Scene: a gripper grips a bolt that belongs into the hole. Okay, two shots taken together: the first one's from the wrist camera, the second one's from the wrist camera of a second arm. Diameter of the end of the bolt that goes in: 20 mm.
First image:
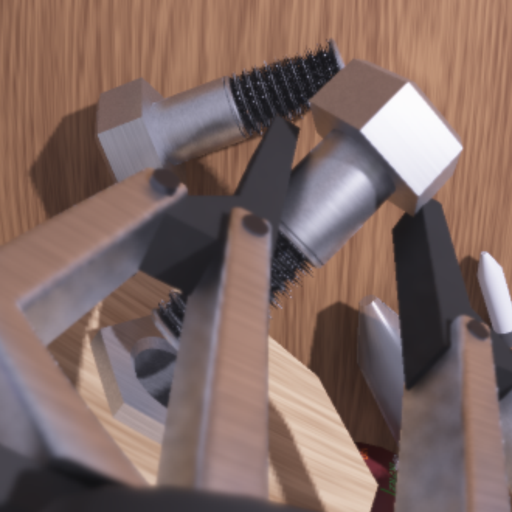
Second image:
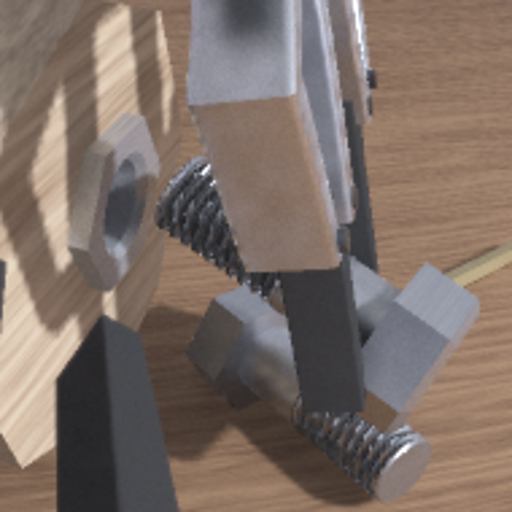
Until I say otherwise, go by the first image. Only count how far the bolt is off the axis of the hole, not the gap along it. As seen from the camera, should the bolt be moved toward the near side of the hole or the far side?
far

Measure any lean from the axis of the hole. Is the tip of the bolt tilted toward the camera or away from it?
toward

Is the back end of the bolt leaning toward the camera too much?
No

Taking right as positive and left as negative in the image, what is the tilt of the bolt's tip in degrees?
-6°

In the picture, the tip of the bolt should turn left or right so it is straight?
right

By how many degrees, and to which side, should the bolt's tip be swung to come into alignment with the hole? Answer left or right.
6 degrees, right

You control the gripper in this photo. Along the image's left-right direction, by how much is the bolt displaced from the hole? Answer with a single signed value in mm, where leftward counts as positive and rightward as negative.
+4.0 mm
